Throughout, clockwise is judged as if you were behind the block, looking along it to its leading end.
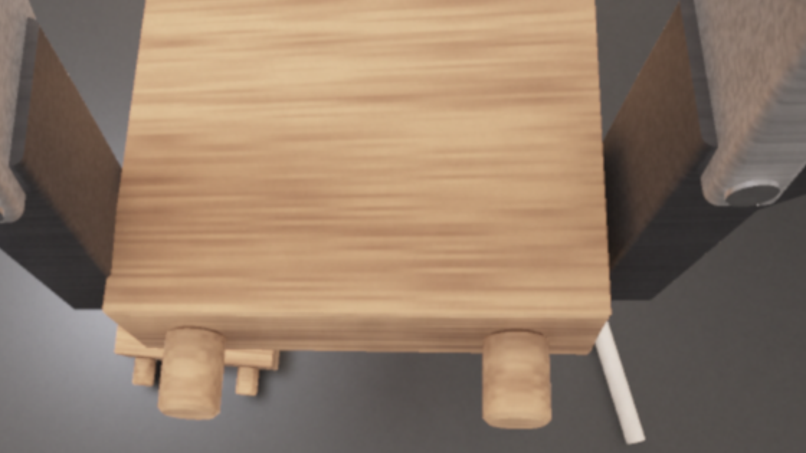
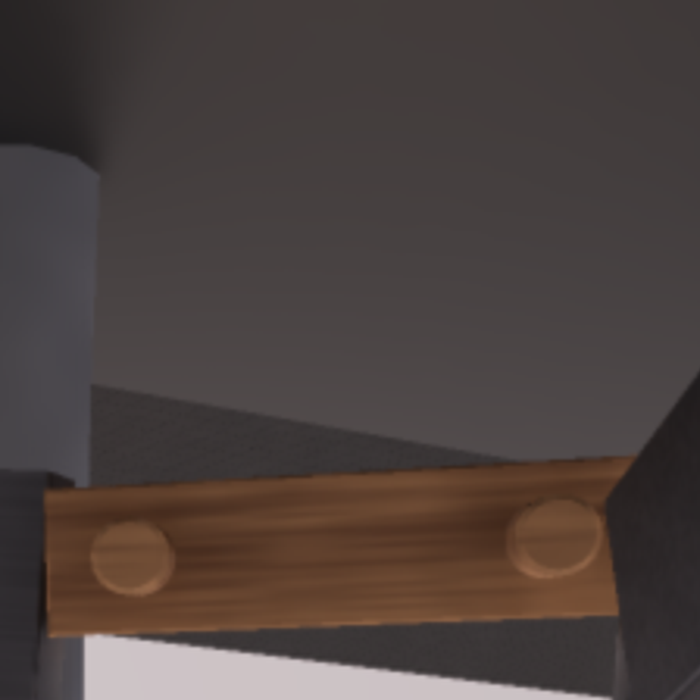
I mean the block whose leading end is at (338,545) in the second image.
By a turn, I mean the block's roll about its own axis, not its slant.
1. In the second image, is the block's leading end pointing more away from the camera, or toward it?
toward

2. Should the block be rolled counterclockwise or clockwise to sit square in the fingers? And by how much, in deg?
counterclockwise, 6 deg

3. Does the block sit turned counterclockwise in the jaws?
no
